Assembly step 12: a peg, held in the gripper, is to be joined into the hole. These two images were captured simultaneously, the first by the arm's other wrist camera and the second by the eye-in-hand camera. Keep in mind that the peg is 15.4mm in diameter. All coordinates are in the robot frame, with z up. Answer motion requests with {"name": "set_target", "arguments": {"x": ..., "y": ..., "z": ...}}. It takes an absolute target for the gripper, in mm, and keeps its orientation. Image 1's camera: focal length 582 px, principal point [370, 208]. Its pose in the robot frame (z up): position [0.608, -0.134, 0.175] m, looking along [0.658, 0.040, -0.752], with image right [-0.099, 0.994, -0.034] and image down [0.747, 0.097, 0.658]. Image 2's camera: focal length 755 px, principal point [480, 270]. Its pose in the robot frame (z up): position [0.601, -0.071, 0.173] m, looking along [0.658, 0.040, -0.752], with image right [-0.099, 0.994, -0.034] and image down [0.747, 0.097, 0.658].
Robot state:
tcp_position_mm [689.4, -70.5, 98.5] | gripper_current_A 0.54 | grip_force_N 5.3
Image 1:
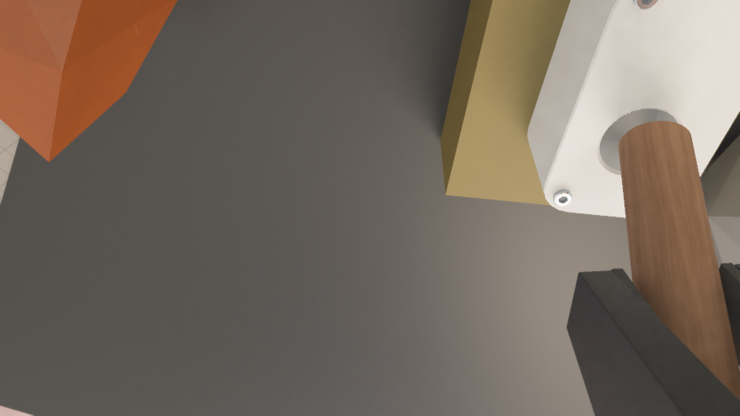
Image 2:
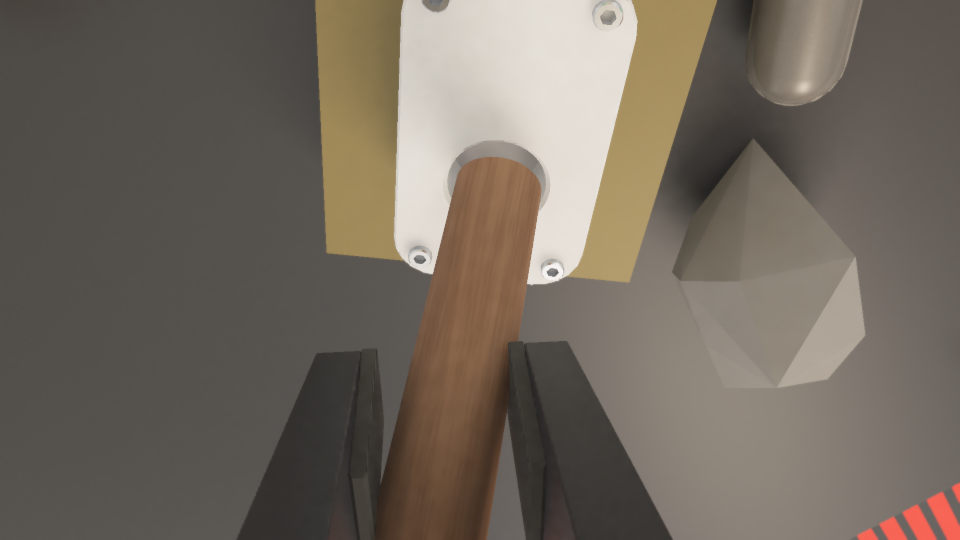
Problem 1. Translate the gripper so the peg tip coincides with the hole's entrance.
{"name": "set_target", "arguments": {"x": 693.1, "y": -70.6, "z": 93.0}}

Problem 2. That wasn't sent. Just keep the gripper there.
{"name": "set_target", "arguments": {"x": 689.4, "y": -70.5, "z": 98.5}}
